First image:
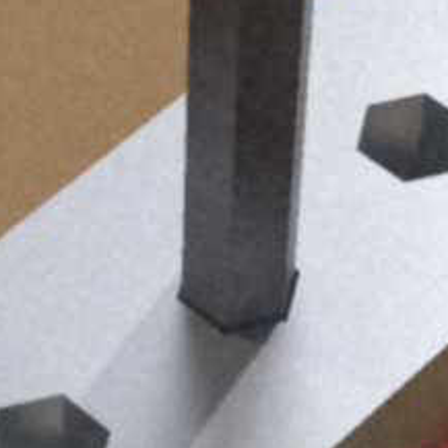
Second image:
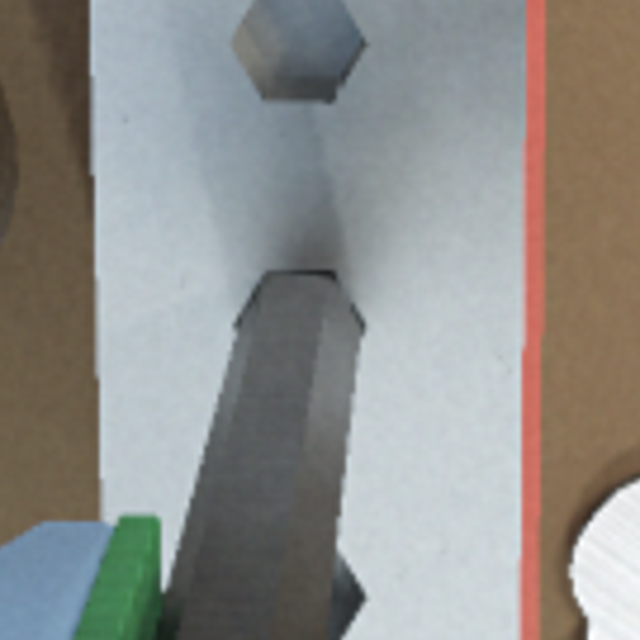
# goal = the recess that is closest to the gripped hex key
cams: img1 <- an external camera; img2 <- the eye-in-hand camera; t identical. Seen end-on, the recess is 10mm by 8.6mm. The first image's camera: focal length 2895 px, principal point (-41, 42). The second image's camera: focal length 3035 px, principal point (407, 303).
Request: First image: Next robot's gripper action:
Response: It's lined up and straight, so push it straight in.
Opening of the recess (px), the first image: (238, 285)
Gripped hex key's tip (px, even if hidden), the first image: (238, 284)
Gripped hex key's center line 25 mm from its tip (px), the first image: (249, 59)
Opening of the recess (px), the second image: (300, 326)
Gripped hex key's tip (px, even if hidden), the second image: (299, 326)
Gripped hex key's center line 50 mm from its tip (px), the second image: (257, 544)
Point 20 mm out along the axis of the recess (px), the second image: (283, 400)
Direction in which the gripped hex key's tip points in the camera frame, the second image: [0.01, -0.24, 0.97]
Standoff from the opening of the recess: 0.2 mm
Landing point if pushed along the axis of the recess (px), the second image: (300, 325)
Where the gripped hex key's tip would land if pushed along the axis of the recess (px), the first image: (238, 285)
